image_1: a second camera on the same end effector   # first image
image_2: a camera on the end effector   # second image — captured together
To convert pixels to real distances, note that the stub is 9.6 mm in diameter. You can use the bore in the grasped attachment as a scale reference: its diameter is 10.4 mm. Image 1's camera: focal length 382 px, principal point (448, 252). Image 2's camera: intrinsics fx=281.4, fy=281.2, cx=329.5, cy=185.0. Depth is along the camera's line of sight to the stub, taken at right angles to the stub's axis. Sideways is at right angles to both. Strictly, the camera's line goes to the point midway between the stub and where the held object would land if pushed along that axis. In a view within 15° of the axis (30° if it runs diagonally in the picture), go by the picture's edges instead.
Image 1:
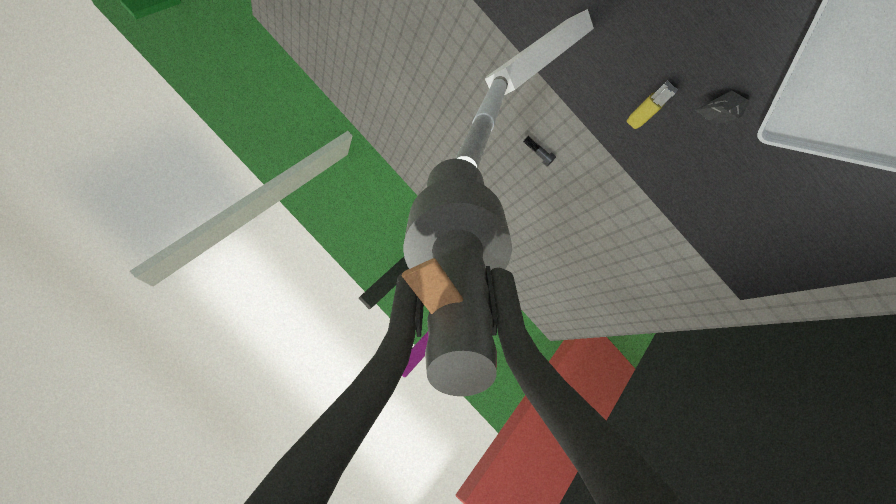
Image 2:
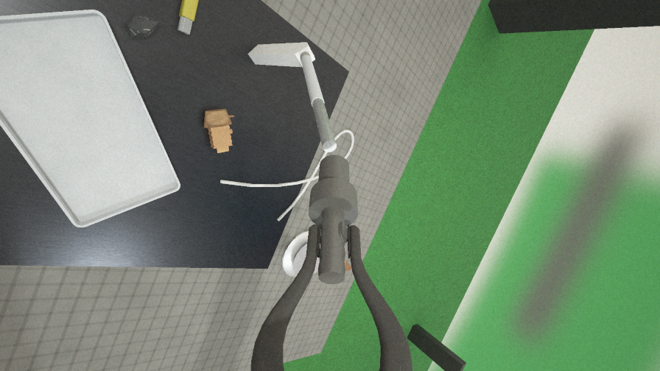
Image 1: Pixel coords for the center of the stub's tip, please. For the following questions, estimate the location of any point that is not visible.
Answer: (464, 168)
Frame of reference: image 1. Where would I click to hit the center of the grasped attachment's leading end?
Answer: (455, 185)
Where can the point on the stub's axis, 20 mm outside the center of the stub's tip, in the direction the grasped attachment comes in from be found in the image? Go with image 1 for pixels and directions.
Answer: (454, 191)
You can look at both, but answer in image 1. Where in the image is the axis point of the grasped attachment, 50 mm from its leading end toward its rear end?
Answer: (458, 279)
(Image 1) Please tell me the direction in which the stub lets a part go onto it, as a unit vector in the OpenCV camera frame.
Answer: [0.19, -0.55, 0.81]
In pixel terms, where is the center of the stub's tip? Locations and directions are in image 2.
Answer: (329, 146)
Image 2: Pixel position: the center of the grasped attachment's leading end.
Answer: (334, 166)
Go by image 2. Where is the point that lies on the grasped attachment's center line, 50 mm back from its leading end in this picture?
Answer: (332, 230)
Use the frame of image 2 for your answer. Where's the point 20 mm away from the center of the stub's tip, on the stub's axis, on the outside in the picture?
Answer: (334, 165)
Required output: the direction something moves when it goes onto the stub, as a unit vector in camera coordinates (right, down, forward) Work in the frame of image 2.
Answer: [-0.16, -0.69, 0.70]
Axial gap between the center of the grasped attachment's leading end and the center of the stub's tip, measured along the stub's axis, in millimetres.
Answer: 18.8 mm
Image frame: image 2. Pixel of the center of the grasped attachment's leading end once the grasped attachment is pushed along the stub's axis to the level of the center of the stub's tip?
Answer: (329, 148)
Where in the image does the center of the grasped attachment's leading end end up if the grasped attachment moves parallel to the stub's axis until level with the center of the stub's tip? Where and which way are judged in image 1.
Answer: (464, 164)
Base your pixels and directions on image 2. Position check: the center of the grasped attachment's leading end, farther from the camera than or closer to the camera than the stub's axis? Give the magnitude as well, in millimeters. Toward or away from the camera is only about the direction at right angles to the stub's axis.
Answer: farther, 1.5 mm
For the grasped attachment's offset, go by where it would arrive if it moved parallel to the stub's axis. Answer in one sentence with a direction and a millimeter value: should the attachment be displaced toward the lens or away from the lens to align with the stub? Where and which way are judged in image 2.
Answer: It should be displaced 1.5 mm toward the lens.
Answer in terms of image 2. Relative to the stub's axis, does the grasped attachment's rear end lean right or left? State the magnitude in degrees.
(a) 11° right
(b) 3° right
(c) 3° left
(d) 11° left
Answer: d
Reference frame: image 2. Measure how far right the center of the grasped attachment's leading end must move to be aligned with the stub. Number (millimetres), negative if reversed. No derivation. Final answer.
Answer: 0.4
